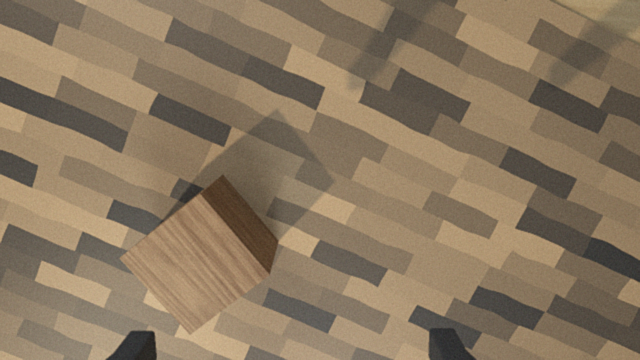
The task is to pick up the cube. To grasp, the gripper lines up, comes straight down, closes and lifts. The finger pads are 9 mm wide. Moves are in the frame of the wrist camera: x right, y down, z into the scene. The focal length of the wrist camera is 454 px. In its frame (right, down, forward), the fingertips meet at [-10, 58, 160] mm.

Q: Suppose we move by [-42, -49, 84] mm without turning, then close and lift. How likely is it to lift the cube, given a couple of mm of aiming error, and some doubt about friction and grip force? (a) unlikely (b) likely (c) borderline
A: a

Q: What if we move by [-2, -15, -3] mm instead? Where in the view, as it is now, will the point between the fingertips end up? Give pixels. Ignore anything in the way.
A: [285, 302]

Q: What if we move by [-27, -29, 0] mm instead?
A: [215, 262]

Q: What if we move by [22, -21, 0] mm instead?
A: [355, 283]

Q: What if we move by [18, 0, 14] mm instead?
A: [342, 330]
